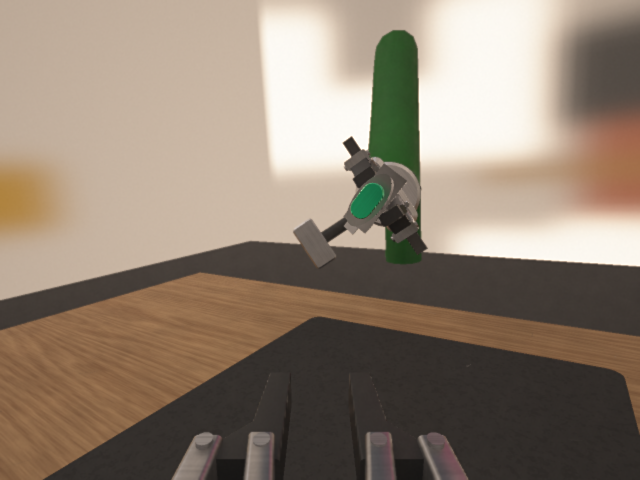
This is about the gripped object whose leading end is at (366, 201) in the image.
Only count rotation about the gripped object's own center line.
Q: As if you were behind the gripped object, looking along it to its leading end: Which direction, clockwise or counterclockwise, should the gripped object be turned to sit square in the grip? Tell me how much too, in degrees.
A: 18° counterclockwise

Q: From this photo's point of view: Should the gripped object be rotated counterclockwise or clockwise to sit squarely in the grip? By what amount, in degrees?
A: 18° clockwise
